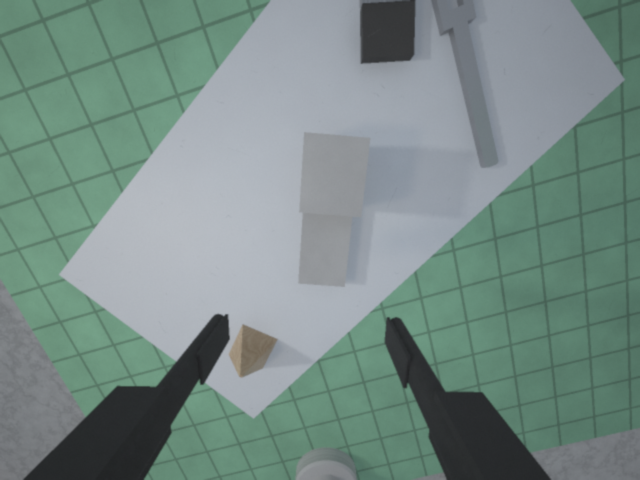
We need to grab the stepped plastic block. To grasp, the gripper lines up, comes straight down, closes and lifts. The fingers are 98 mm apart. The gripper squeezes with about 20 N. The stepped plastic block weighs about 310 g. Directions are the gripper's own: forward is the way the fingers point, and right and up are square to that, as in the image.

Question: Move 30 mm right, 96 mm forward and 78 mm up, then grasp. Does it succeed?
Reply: Yes.

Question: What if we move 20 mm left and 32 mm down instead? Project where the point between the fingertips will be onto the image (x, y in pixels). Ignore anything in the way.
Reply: (275, 371)

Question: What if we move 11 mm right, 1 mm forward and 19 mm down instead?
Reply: (324, 353)

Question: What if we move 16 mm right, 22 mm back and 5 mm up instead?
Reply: (335, 343)

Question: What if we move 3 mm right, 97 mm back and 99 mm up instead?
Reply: (307, 112)
